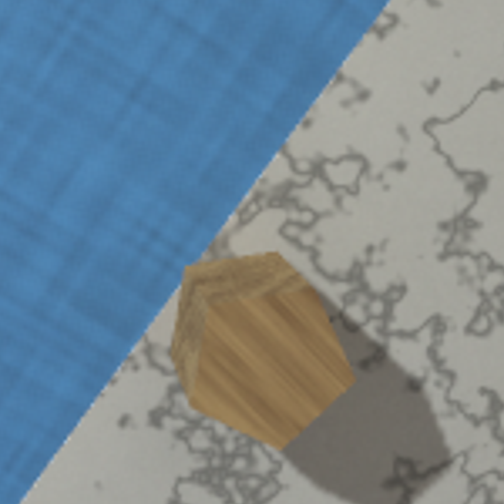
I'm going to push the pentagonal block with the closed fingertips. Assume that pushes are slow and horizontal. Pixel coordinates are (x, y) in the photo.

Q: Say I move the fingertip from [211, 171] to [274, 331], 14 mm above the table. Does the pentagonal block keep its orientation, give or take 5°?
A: No
